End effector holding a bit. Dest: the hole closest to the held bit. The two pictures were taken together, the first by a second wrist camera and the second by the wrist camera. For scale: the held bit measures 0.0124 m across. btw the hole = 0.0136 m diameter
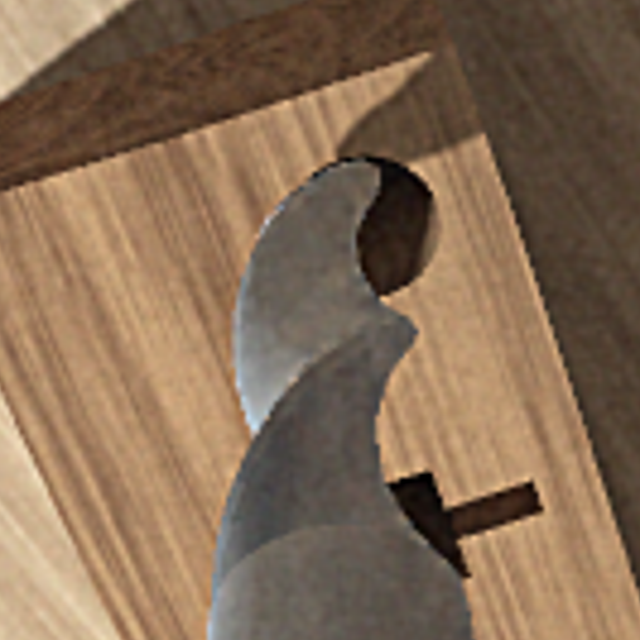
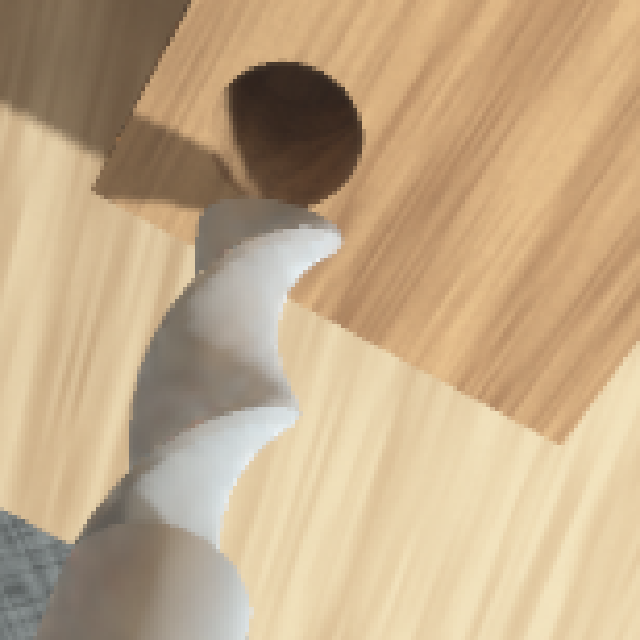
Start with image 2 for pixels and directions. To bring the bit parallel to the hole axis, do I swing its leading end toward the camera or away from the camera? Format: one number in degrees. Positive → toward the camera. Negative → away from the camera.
0
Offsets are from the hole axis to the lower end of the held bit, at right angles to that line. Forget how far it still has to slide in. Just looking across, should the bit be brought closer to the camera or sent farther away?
closer
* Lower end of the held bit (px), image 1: (318, 212)
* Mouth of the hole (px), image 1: (363, 228)
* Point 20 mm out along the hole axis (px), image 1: (375, 323)
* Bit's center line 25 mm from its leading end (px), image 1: (325, 339)
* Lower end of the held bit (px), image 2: (270, 229)
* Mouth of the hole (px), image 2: (284, 136)
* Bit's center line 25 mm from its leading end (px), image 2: (229, 361)
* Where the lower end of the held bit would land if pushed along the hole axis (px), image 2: (280, 198)
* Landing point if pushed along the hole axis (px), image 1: (317, 184)
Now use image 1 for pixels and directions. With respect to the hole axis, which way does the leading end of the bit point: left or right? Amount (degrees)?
0°
